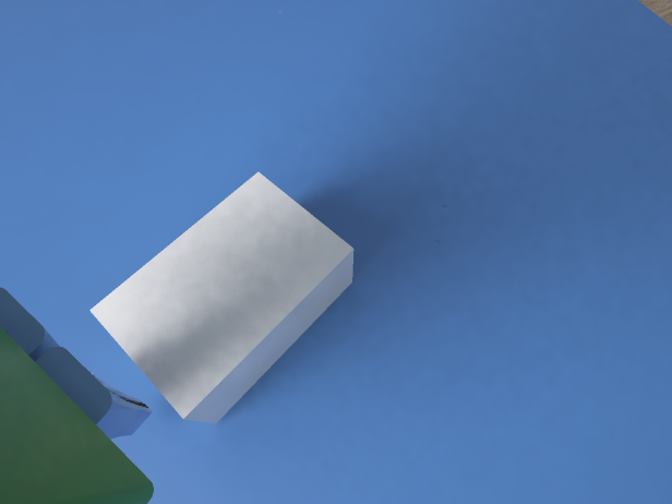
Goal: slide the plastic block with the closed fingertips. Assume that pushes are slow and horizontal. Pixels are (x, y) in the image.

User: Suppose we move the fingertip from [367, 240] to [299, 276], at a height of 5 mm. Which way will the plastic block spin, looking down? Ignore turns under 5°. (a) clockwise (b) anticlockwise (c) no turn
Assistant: c
